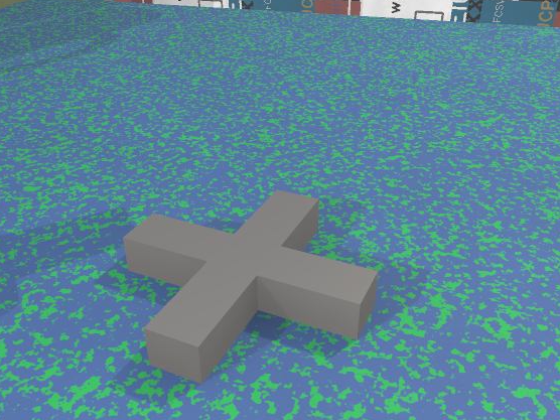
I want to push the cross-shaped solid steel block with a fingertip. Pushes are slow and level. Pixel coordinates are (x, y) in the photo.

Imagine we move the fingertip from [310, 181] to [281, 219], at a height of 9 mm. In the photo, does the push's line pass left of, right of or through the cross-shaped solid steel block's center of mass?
Through it

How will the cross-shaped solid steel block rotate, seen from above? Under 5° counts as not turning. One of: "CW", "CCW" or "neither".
neither
